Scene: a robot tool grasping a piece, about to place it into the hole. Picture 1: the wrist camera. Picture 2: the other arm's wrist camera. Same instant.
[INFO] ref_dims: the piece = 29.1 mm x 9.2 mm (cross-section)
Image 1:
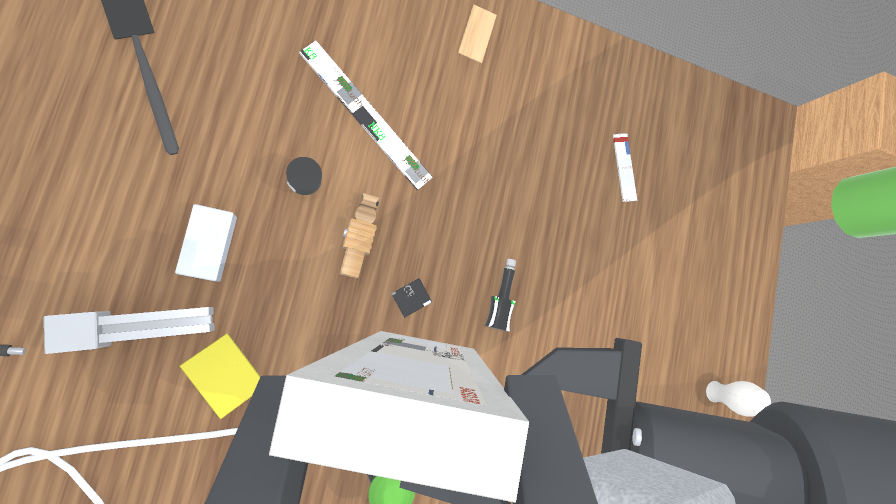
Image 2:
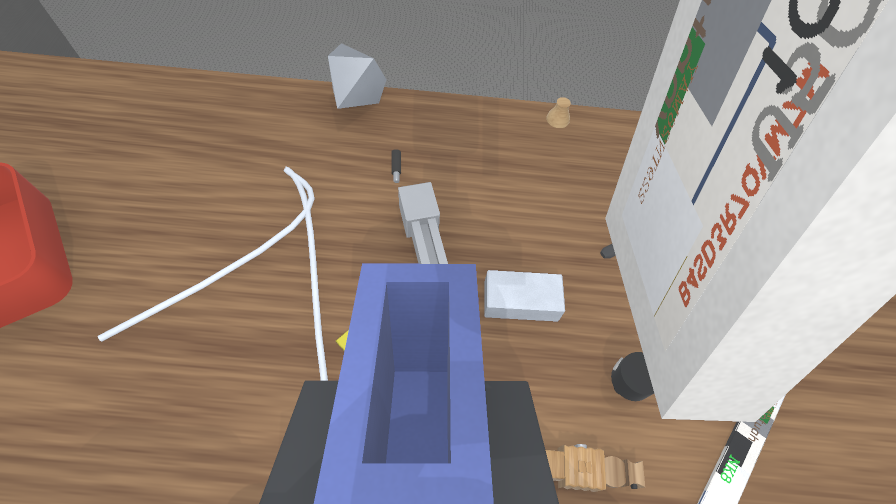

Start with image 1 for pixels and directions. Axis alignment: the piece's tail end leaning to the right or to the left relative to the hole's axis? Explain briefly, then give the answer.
Tip at (424, 354)
50 mm back along its center line: (417, 380)
If it were straight, that would be at (385, 375)
The difference has a component of 31.4 px to the right
At about 4.78 px/mm, that's 31.4 / 4.78 = 6.6 mm
Its tail end leans asin(6.6 / 50) = 8° that way, so its tip points to the left
So: Right
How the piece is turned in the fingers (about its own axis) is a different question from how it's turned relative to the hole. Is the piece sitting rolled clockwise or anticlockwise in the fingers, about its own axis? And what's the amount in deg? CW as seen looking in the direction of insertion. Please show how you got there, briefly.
Across its tip, its midline runs from (378, 345) to (471, 363)
Square in the fingers, that would run from (377, 354) to (472, 354)
So it's rolled about 11° clockwise
So: 11 degrees clockwise
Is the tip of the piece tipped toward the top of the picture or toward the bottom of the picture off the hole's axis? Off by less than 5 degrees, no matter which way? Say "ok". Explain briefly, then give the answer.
Tip at (424, 354)
50 mm back along its center line: (417, 380)
If it were straight, that would be at (385, 375)
The difference has a component of 4.1 px toward the bottom of the picture
At about 4.98 px/mm, that's 4.1 / 4.98 = 0.8 mm
Its tail end leans asin(0.8 / 50) = 1° that way, so its tip points toward the top of the picture
So: ok
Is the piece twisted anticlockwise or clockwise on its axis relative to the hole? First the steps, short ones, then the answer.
Across its tip, its midline runs from (378, 345) to (471, 363)
Matched to the hole, that would run from (377, 347) to (471, 362)
So it's rolled about 2° clockwise
So: Clockwise
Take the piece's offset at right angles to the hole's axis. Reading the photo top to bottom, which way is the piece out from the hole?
Toward the top
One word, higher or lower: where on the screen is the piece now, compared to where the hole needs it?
higher
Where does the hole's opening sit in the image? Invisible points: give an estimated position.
(412, 446)
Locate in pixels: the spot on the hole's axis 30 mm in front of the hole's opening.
(391, 477)
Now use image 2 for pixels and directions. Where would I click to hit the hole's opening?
(413, 356)
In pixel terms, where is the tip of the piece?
(666, 303)
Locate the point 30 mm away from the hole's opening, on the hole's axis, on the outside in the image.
(403, 157)
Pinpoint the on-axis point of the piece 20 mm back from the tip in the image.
(743, 168)
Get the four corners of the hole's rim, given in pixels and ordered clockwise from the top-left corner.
(386, 281), (449, 282), (450, 463), (361, 463)
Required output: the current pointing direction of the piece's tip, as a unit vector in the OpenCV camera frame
[-0.02, 0.69, 0.73]
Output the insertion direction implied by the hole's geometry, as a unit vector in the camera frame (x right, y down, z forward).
[-0.01, 0.78, 0.63]
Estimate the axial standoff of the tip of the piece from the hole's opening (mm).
11.3
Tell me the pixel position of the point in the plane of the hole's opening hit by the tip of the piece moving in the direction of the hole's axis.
(642, 363)
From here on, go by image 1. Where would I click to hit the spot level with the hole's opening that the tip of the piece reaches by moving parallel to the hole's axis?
(430, 351)
